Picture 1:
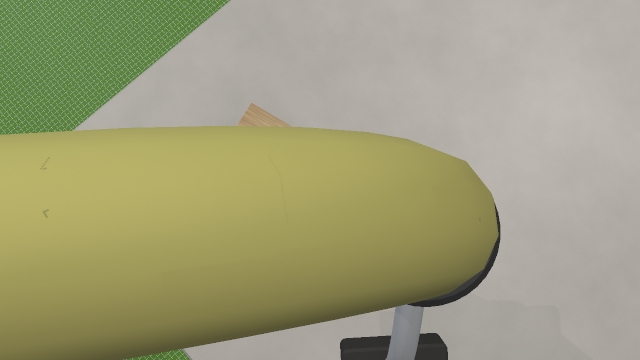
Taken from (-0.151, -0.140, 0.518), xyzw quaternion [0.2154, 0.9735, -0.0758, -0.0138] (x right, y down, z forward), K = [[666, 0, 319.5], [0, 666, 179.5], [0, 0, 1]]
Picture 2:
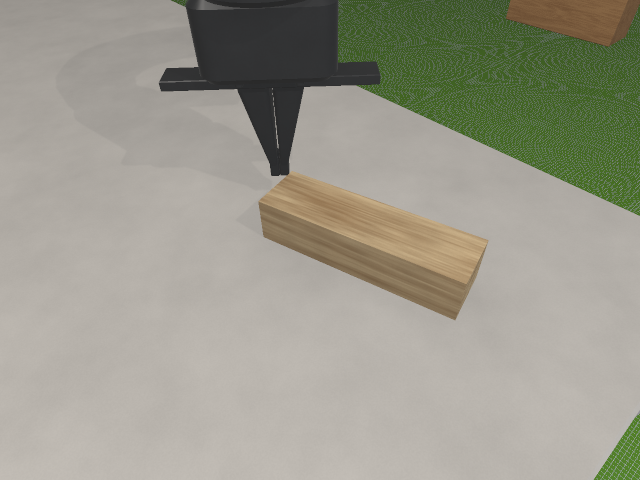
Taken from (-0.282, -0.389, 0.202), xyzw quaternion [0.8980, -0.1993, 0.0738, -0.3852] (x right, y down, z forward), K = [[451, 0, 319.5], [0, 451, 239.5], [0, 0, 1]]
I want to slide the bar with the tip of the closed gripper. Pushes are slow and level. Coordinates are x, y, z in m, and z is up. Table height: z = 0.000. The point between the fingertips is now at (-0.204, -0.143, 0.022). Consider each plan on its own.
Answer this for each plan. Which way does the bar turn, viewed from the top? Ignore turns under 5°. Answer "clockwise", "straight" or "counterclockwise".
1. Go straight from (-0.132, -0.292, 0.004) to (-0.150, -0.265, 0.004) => straight
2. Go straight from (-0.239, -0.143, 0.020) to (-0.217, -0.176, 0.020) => straight
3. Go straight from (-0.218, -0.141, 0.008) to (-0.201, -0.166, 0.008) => straight
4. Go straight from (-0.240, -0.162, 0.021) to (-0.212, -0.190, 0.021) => straight
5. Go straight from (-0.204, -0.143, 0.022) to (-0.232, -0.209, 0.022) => counterclockwise
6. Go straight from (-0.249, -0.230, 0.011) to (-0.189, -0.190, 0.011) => clockwise
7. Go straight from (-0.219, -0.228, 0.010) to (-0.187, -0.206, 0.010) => clockwise
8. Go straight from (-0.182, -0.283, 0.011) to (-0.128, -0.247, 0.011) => counterclockwise
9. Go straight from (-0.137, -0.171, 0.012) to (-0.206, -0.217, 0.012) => counterclockwise
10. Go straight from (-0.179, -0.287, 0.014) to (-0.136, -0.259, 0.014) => counterclockwise
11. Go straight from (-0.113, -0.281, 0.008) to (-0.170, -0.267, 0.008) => clockwise
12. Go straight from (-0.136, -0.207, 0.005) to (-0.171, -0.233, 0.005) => clockwise
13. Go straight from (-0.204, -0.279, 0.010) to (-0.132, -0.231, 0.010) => counterclockwise
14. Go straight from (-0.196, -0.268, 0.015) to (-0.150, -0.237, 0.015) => counterclockwise
